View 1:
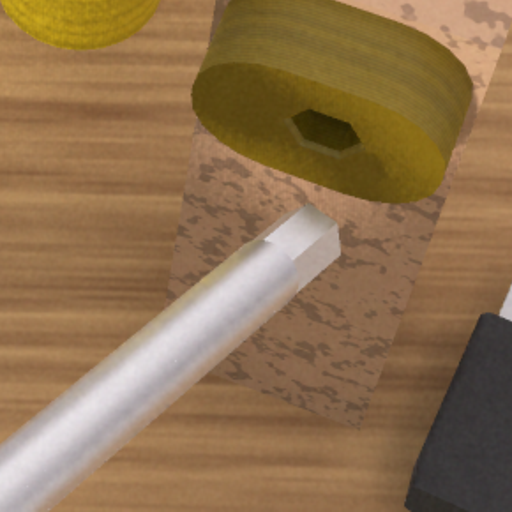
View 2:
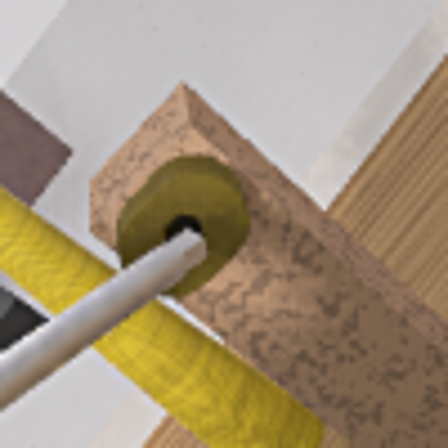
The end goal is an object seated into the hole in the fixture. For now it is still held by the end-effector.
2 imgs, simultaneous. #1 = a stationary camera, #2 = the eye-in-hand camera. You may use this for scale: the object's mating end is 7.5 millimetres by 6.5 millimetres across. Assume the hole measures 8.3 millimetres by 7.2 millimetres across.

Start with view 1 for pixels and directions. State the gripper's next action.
Swing the object's rear end 18 deg right and 26 deg away from the camera, pivoting on its tip. Roll it 2 deg counterclockwise, as seen from its rear end. Shift the object 2.9 mm left and 1.8 mm away from the camera. Then guide it straight in.
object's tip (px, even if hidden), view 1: (314, 232)
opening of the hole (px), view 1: (324, 134)
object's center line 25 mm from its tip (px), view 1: (191, 336)
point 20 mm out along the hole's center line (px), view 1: (264, 285)
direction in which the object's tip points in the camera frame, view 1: [0.61, -0.36, 0.70]
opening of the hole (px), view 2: (184, 233)
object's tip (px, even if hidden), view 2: (192, 246)
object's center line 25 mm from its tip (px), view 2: (131, 290)
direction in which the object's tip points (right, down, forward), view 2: [0.44, -0.47, 0.76]
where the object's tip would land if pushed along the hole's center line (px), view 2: (188, 218)
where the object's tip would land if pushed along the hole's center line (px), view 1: (351, 136)
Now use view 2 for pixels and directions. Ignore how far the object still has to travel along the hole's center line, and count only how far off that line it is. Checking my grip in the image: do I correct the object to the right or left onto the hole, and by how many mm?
Left, 1.2 mm
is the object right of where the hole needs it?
yes
